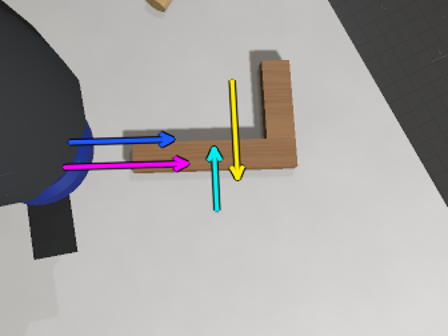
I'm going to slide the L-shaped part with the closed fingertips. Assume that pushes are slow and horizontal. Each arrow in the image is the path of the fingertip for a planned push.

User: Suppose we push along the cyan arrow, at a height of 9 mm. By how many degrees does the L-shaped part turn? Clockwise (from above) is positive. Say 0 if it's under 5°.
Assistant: 14
